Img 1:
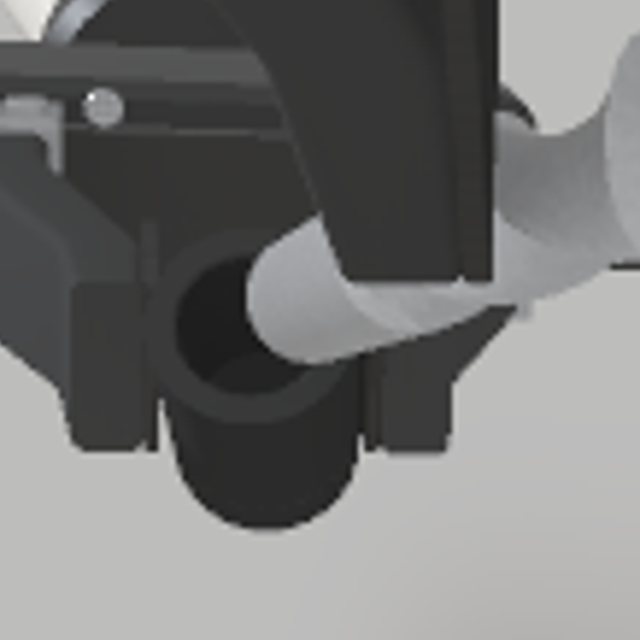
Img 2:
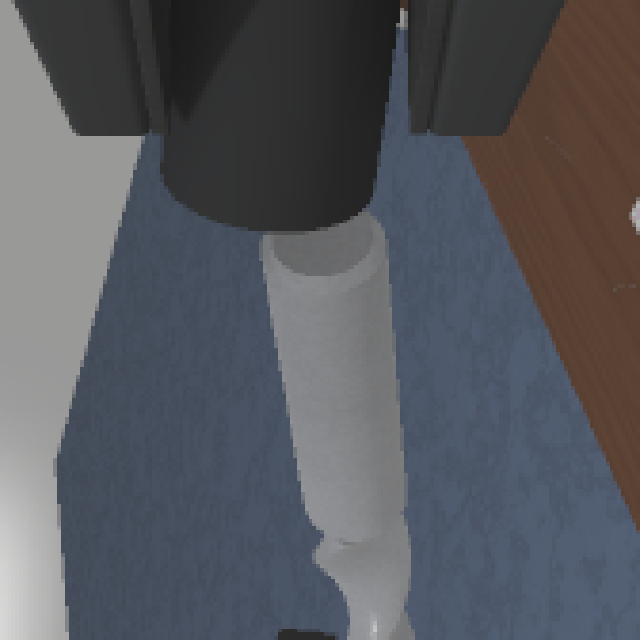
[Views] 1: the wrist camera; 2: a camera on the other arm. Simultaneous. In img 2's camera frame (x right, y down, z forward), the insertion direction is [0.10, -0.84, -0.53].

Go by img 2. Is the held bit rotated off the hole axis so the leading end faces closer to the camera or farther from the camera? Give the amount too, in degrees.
closer, 18 deg

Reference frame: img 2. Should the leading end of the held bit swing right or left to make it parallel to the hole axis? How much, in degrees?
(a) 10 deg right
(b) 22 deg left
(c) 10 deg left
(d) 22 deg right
a

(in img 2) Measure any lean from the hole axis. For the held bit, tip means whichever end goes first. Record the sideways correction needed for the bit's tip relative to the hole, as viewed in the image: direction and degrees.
Right, 10°

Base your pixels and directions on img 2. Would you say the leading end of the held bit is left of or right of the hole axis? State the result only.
right
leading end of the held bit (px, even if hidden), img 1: (309, 298)
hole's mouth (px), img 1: (250, 324)
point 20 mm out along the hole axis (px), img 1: (238, 242)
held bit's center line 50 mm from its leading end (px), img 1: (424, 247)
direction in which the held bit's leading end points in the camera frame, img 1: [-0.29, -0.01, 0.96]
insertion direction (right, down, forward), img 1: [-0.10, 0.28, 0.95]
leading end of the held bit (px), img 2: (322, 237)
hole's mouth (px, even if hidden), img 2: (268, 175)
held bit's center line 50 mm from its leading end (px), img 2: (356, 511)
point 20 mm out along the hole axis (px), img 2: (250, 349)
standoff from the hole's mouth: 6.3 mm
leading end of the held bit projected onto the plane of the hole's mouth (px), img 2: (329, 181)
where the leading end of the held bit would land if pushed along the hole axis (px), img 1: (311, 323)
